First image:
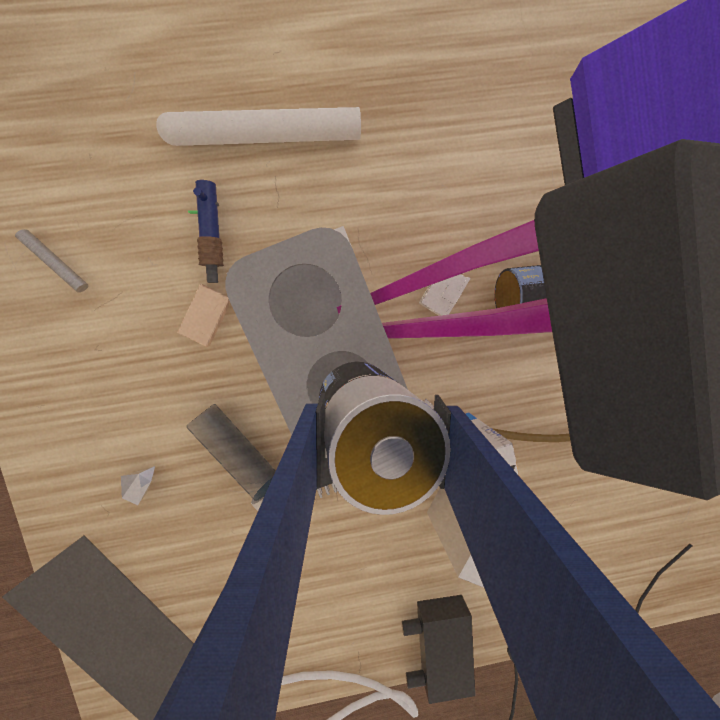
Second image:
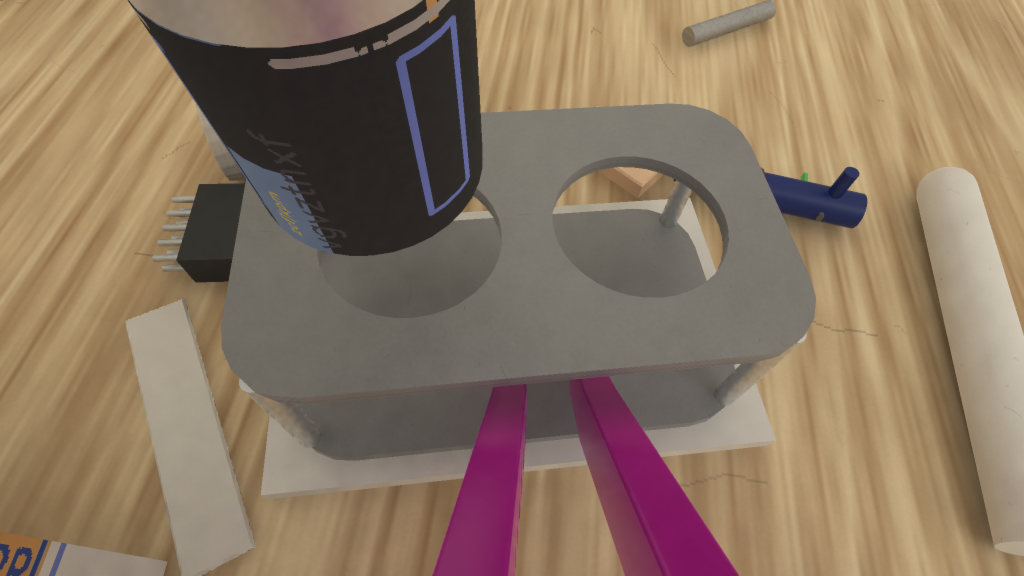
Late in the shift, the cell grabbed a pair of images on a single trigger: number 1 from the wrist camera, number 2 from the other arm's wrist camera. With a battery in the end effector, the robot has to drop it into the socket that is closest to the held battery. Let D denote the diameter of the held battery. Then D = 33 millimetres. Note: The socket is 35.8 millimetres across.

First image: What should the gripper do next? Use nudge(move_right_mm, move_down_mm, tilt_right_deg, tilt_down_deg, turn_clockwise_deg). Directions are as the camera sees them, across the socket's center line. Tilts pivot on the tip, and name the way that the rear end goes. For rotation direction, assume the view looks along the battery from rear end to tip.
nudge(-5.7, -0.4, -4, 0, 0)
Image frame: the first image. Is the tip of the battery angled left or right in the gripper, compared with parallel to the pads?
left
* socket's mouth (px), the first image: (341, 385)
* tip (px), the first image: (356, 398)
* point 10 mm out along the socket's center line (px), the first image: (342, 389)
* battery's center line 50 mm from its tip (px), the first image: (382, 441)
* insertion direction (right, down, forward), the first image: [-0.08, -0.13, 0.99]
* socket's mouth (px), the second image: (410, 237)
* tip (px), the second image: (372, 161)
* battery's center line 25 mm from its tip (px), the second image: (324, 12)
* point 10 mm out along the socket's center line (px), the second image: (403, 204)
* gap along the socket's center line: 26.4 mm
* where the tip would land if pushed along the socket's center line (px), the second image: (397, 259)
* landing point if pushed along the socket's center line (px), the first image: (352, 386)
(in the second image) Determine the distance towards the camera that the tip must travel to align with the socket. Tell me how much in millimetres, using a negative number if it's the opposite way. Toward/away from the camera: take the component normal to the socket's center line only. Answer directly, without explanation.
-4.6
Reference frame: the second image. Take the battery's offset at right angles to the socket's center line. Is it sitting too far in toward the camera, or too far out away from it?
Too far in toward the camera
